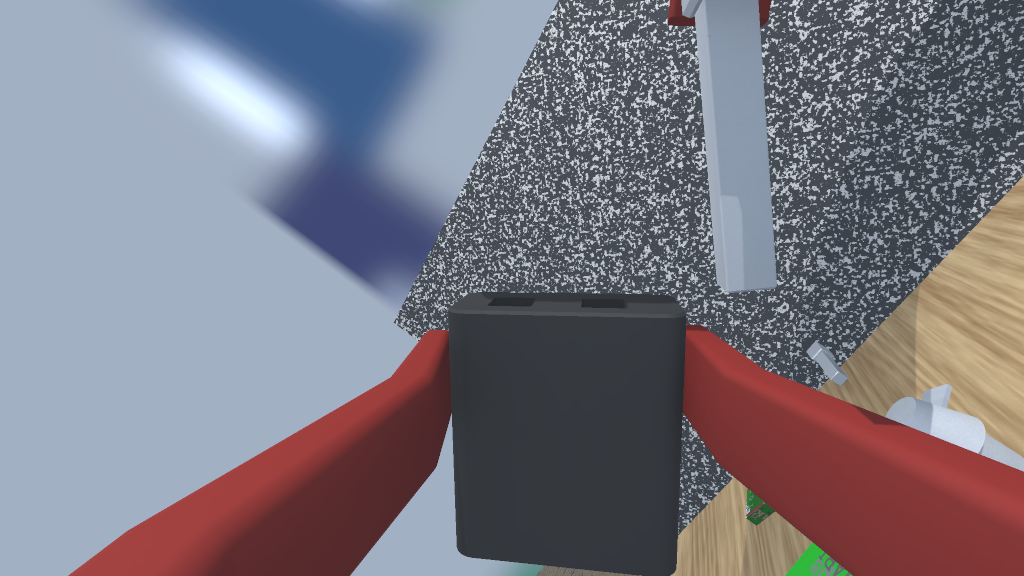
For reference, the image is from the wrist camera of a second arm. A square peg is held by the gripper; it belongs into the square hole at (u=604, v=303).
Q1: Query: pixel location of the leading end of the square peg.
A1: [745, 287]
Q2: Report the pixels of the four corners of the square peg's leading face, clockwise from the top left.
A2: [719, 285], [761, 281], [774, 288], [729, 293]
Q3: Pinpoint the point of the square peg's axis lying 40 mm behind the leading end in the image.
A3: [729, 68]
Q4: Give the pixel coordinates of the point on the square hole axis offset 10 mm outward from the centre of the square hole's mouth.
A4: [604, 254]
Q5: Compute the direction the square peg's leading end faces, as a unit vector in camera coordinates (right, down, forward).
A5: [0.14, 0.98, 0.15]
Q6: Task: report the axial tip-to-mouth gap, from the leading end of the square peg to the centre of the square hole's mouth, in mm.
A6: 4.0 mm
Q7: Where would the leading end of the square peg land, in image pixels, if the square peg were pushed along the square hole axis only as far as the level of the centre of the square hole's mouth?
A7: [744, 307]
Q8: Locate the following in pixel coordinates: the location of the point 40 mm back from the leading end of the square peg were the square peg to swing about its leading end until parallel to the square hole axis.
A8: [758, 65]
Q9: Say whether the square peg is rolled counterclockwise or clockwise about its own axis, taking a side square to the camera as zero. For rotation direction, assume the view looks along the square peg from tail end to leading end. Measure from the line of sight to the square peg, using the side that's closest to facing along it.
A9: Counterclockwise
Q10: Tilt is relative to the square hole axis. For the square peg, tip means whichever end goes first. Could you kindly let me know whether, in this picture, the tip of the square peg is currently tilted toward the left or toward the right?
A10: The tip is tilted toward the right.
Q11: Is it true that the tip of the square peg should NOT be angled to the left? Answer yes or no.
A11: no
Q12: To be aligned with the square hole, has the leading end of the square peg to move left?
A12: Yes
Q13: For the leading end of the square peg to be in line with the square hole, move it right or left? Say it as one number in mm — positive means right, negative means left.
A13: -26.4
